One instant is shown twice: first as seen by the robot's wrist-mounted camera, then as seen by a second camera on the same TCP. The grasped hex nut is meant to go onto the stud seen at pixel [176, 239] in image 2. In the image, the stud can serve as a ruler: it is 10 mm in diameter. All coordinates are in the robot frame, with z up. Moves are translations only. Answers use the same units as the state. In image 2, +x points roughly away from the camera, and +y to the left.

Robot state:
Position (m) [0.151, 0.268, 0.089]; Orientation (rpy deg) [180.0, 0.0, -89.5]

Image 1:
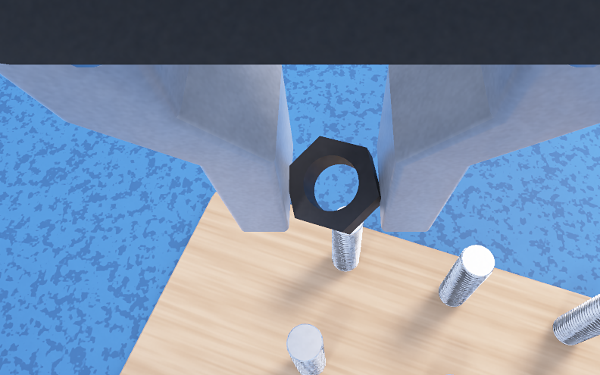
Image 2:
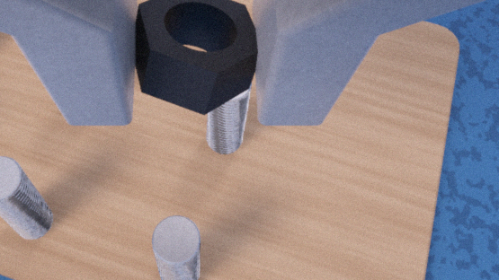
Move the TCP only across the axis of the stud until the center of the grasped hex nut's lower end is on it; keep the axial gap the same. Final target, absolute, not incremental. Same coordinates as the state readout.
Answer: [0.137, 0.271, 0.089]
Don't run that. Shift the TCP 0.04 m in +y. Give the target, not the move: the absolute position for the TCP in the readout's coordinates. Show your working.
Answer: Now at [0.151, 0.268, 0.089]
Move by [0.000, 0.040, 0.000]
x: 0.151 + 0.000 = 0.151
y: 0.268 + 0.040 = 0.308
z: 0.089 + 0.000 = 0.089
Answer: [0.151, 0.308, 0.089]
